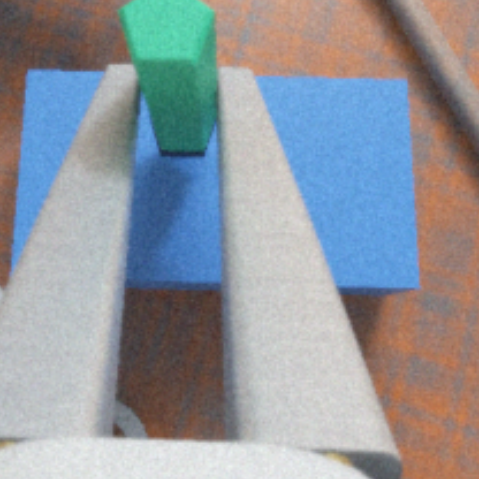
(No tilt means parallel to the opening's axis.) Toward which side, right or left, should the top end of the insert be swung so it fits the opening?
right
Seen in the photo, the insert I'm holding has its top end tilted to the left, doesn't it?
Yes
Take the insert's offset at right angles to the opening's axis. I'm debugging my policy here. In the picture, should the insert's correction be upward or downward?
Upward
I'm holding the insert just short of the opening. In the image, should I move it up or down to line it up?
up
